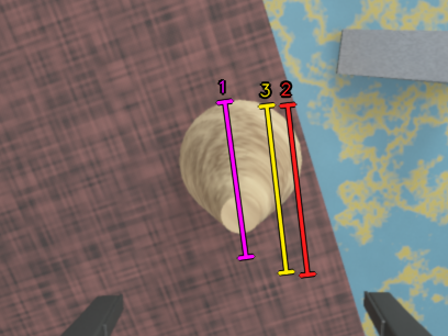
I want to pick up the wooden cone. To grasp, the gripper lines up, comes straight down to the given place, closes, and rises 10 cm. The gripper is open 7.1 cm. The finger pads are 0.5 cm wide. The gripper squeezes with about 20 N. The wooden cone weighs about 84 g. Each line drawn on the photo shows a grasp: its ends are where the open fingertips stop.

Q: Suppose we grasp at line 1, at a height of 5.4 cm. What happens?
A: It's held firmly, and lifts cleanly.
